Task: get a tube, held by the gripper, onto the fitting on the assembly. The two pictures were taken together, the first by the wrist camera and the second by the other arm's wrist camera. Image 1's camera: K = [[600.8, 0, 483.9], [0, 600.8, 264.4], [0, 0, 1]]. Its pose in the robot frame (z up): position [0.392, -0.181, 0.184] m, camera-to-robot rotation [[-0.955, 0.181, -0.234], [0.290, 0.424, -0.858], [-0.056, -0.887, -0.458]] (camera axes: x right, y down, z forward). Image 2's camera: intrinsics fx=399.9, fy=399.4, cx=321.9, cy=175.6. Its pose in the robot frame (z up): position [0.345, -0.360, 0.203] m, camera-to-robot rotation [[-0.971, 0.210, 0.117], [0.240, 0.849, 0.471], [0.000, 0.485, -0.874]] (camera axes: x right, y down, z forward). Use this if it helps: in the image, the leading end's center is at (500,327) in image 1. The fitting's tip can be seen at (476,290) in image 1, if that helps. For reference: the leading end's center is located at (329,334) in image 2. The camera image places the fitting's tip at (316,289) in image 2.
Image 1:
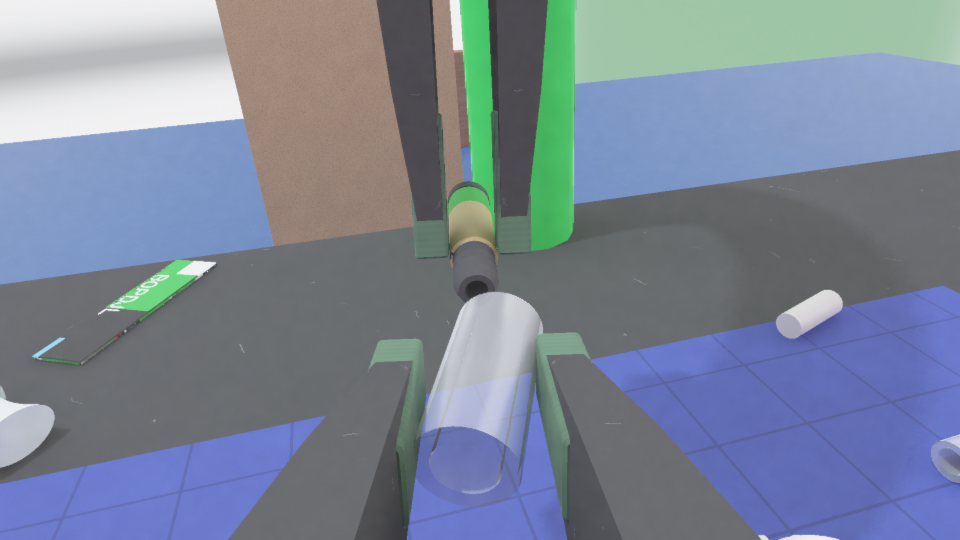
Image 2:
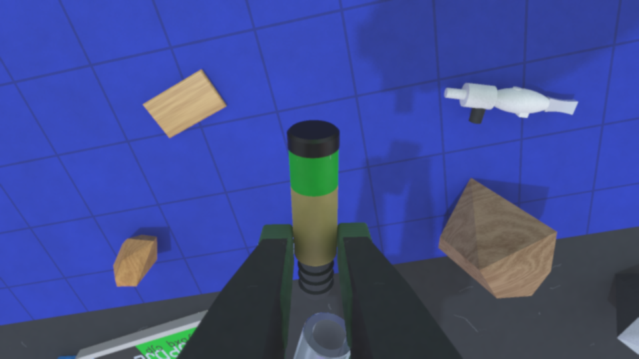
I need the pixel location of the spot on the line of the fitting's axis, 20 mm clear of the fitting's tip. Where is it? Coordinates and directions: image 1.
(482,350)
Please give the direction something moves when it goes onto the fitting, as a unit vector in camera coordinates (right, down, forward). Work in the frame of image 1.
[-0.06, -0.49, 0.87]
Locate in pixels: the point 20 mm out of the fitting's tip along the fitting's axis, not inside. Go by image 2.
(317,337)
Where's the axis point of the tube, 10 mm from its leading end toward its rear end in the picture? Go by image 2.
(321,354)
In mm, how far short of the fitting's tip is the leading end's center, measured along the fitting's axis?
16.1 mm
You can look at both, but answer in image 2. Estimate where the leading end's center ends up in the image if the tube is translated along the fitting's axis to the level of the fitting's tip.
(329,294)
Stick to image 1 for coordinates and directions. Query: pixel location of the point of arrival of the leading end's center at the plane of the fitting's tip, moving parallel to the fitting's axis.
(493,281)
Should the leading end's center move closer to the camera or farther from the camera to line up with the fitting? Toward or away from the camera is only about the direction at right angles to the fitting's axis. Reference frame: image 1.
Farther
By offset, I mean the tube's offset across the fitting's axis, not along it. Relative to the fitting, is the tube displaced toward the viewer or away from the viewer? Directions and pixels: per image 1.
Toward the viewer
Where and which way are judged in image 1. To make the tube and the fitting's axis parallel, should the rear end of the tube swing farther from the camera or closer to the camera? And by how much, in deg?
0 degrees
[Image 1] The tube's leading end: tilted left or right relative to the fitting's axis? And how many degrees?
Right, 13 degrees
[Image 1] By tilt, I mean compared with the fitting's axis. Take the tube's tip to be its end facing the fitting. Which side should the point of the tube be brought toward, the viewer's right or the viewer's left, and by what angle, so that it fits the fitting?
The viewer's left, 13°
